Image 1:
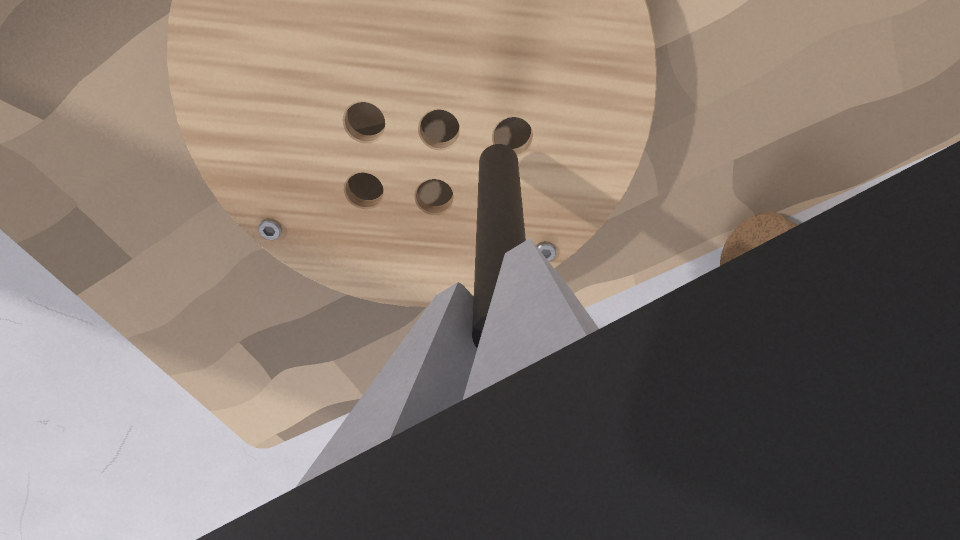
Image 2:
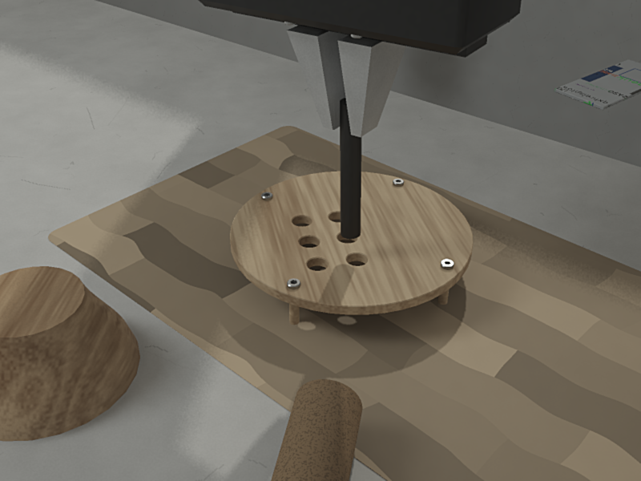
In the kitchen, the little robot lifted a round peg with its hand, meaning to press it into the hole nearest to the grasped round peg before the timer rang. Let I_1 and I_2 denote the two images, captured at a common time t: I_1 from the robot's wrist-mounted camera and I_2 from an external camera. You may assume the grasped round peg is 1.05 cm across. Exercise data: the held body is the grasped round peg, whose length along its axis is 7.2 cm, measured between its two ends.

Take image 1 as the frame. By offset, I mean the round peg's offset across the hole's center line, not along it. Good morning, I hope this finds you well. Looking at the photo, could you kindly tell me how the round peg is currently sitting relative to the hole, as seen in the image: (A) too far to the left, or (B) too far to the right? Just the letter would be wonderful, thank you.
A
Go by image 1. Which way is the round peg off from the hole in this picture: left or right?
left
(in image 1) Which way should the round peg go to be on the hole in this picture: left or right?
right
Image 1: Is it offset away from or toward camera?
Away
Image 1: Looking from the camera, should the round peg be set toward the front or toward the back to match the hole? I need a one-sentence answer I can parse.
It should be set toward the front.
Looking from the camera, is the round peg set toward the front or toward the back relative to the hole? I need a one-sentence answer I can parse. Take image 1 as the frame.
It is set toward the back.
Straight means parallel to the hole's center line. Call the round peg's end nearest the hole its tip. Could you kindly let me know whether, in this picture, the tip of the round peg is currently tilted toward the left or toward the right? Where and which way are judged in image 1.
The tip is tilted toward the right.
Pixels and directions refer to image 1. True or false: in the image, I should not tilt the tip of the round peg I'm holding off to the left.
False
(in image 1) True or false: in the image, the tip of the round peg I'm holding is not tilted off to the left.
True
